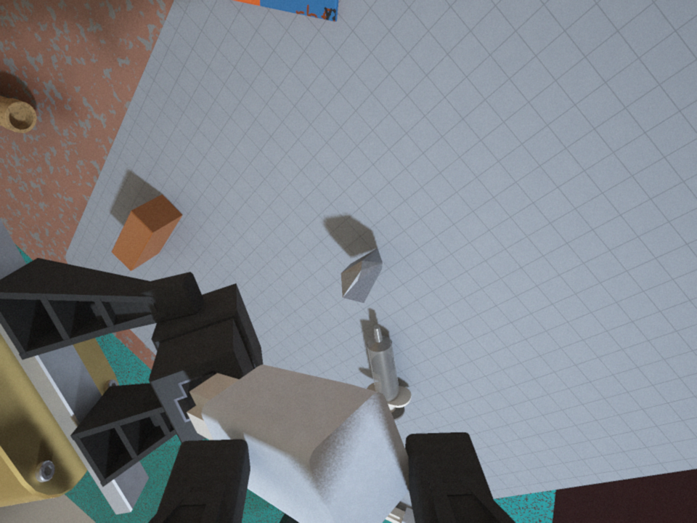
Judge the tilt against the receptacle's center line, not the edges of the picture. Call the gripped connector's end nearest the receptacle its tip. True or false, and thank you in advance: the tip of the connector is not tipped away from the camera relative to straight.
False
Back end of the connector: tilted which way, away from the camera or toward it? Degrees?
Toward the camera, 24°
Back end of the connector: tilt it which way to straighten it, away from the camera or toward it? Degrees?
Away from the camera, 24°
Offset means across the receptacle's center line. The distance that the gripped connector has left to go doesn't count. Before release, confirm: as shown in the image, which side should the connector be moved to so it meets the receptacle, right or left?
Left
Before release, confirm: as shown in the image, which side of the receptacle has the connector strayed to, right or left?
Right
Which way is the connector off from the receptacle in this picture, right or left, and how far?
Right, 2 mm
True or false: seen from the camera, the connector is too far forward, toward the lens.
True
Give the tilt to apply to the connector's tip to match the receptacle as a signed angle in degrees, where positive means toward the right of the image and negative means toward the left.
+25°
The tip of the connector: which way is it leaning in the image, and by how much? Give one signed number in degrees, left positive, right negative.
25°
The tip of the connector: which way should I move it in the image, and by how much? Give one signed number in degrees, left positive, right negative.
-25°
